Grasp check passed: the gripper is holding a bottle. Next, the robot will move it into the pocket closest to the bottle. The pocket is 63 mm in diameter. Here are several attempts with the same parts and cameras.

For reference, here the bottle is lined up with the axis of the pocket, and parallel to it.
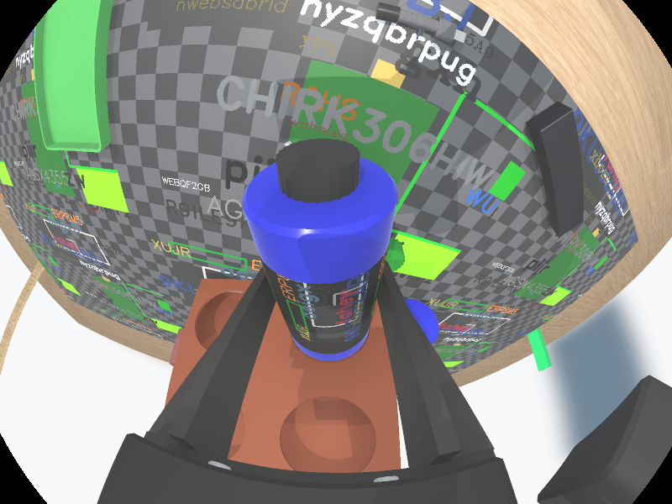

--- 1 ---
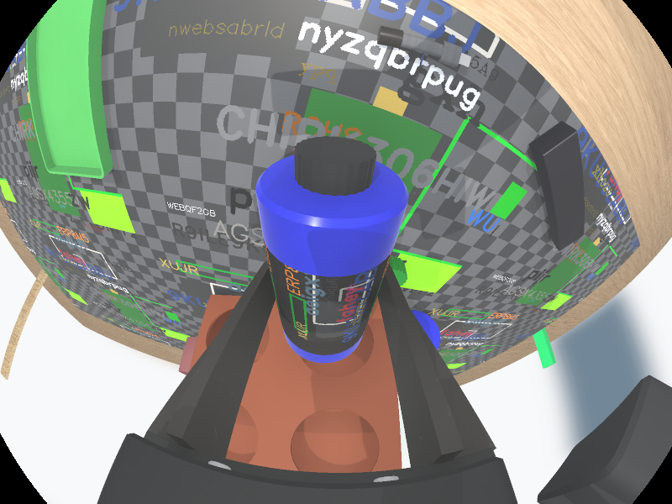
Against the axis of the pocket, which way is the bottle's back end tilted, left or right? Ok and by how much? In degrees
right, 6.4°
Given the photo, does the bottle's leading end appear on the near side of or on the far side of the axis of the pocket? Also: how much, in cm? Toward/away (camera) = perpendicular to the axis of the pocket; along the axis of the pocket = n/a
far side, 0.64 cm
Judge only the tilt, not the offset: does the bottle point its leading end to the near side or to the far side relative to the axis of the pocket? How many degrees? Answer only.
near side, 2.0°
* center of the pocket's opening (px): (335, 340)
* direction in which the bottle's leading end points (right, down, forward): [-0.08, 0.69, 0.72]
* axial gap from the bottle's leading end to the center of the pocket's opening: 1.63 cm

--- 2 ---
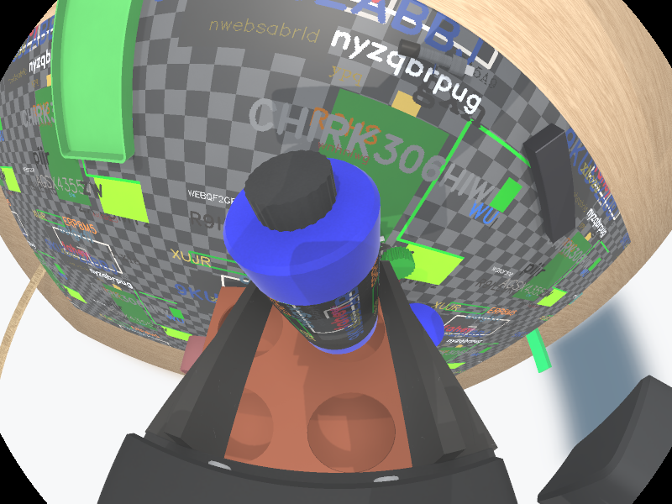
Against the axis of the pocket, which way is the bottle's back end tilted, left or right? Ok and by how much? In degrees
left, 6.9°
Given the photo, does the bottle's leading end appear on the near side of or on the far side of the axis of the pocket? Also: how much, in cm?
far side, 0.11 cm
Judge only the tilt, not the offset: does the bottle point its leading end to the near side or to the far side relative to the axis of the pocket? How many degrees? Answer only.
far side, 9.4°
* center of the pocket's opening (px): (348, 327)
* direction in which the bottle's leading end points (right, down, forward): [0.13, 0.56, 0.82]
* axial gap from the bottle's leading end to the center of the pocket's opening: 1.61 cm

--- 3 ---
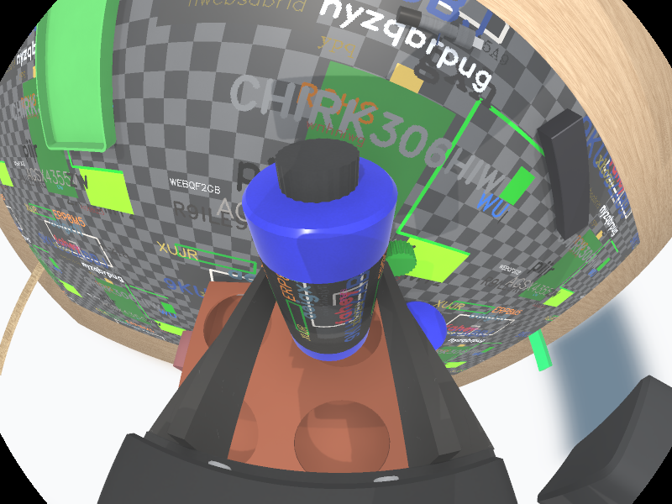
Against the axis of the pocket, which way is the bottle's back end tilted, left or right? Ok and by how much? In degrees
left, 0.2°
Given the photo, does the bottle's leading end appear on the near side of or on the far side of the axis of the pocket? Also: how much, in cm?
far side, 0.29 cm
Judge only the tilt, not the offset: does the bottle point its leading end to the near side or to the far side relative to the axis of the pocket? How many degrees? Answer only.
0.0°
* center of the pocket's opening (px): (341, 328)
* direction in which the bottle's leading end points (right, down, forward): [0.00, 0.66, 0.75]
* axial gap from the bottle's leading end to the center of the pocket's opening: 0.13 cm
